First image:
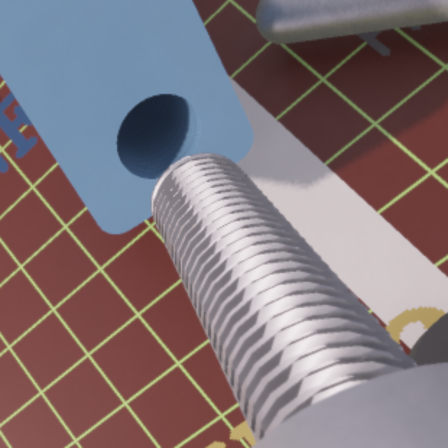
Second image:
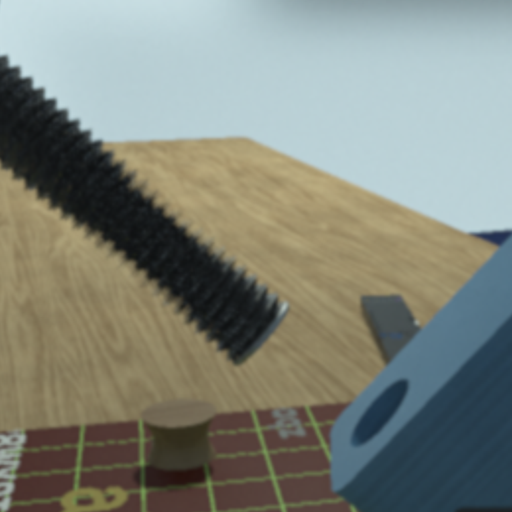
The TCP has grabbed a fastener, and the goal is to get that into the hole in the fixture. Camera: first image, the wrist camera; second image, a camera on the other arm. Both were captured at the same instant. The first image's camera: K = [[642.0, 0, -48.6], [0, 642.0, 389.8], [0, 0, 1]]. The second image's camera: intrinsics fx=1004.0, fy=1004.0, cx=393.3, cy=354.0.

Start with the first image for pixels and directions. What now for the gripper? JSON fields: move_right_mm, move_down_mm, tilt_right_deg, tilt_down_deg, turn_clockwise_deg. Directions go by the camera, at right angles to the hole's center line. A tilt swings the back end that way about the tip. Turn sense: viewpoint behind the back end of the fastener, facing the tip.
{"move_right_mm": -1.8, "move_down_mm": -3.5, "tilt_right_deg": 2, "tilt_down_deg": 0, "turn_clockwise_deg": 0}
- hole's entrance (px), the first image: (158, 138)
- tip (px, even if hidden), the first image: (196, 197)
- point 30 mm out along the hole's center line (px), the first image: (188, 176)
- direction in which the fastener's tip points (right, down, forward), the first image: [0.08, -0.59, 0.80]
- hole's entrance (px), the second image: (379, 412)
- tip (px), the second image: (263, 336)
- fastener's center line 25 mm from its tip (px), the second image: (180, 264)
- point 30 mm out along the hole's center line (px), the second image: (284, 333)
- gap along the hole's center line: 33.2 mm
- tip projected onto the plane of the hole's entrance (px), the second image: (368, 422)
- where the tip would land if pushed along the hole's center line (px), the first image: (162, 152)

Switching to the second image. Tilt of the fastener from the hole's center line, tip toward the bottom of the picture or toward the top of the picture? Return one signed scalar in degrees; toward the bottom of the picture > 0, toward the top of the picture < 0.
1
